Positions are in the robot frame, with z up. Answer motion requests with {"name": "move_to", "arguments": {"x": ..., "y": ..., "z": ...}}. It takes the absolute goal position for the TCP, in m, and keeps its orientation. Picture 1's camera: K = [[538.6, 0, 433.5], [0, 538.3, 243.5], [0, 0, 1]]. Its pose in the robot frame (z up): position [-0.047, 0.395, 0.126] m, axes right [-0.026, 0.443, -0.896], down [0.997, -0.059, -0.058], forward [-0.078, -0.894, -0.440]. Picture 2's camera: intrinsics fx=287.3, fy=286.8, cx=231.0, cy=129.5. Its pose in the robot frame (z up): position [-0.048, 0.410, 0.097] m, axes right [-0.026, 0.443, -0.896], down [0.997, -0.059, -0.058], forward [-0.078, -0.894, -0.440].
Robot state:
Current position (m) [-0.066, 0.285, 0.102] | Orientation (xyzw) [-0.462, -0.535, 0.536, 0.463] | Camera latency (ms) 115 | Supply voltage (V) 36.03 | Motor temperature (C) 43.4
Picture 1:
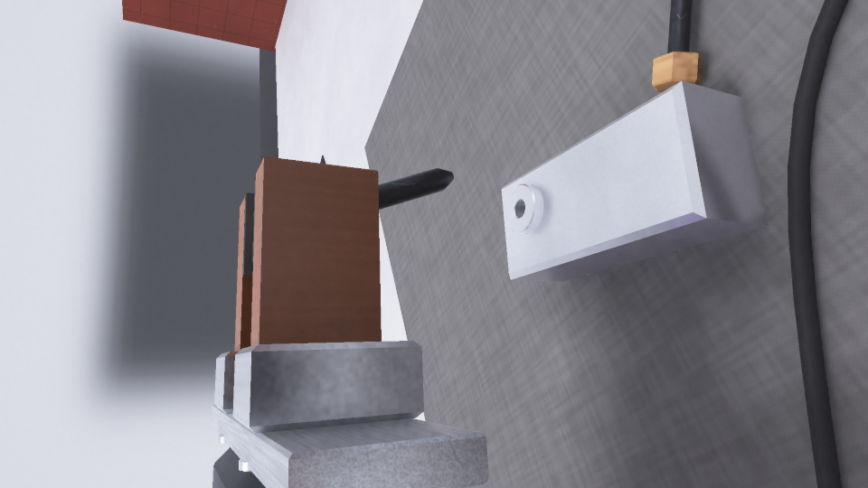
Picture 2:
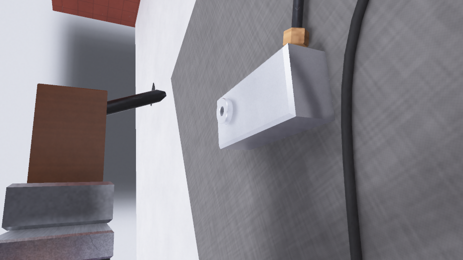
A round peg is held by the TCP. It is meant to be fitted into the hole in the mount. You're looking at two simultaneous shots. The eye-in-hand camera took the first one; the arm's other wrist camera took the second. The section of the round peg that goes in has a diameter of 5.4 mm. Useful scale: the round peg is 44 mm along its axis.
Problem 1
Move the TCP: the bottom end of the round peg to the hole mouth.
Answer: {"name": "move_to", "arguments": {"x": -0.066, "y": 0.254, "z": 0.061}}
